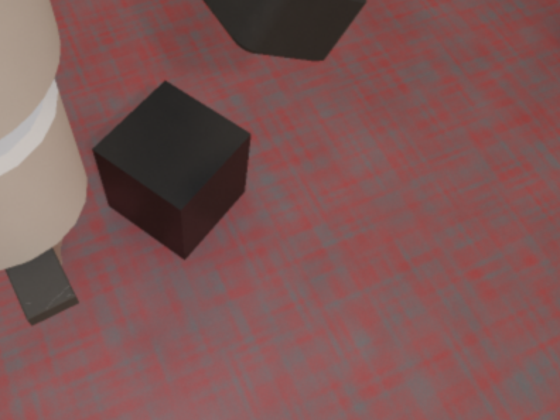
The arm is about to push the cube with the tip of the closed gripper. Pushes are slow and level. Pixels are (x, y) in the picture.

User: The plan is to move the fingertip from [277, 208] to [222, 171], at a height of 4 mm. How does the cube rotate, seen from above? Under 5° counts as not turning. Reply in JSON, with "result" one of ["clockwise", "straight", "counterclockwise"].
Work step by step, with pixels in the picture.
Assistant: In the picture, it goes mostly left.
The center of mass is at [175, 172]. Projected to the push's height, it's at [177, 193].
The push's line passes above the center of mass.
Pushing left, above the center of mass, turns it counterclockwise.
Answer: {"result": "counterclockwise"}
